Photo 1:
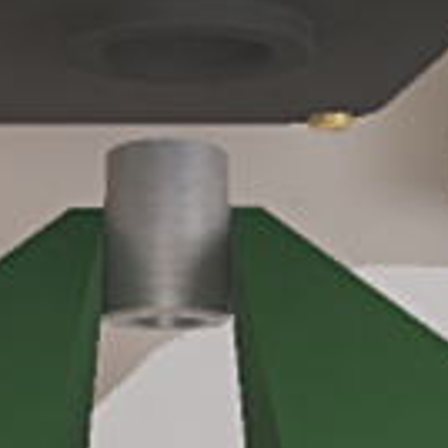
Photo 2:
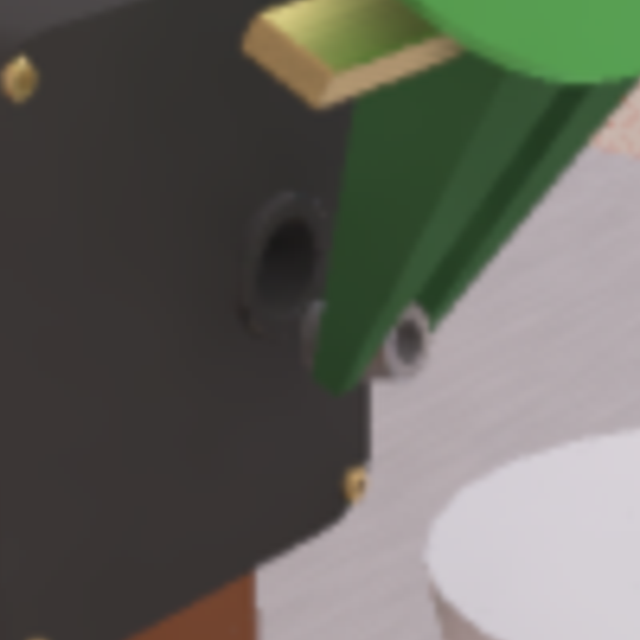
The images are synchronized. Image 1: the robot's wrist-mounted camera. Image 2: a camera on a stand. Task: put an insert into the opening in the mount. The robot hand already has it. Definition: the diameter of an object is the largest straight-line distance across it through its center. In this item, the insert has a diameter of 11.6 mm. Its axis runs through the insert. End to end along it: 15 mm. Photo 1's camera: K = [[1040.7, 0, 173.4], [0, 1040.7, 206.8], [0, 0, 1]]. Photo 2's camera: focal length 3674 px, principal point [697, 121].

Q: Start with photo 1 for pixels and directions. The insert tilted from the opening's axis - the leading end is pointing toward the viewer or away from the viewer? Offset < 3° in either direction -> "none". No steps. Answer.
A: Away

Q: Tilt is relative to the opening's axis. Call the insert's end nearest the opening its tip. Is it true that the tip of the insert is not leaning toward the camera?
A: Yes

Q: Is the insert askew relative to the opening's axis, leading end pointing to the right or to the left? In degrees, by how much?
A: 0°

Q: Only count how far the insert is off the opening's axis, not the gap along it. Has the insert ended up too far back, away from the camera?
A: Yes

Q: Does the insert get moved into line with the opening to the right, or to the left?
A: right
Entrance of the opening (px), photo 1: [186, 58]
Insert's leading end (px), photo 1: [167, 157]
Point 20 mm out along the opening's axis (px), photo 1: [186, 292]
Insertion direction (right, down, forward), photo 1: [0.00, -1.00, 0.09]
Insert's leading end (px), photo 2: [324, 338]
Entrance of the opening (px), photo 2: [289, 268]
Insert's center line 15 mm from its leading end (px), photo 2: [406, 341]
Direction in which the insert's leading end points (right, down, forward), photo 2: [-0.85, 0.00, 0.53]
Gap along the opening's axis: 7.4 mm
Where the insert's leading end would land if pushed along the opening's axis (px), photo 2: [283, 328]
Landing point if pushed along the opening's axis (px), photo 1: [167, 80]

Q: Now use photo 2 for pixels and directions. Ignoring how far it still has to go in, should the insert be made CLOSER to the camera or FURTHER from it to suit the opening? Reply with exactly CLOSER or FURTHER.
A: CLOSER
